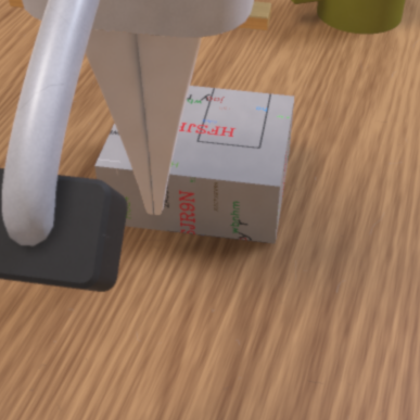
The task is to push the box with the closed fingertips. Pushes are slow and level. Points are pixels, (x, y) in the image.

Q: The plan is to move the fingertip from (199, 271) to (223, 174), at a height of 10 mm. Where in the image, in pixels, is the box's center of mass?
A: (201, 158)

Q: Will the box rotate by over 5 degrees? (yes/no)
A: yes
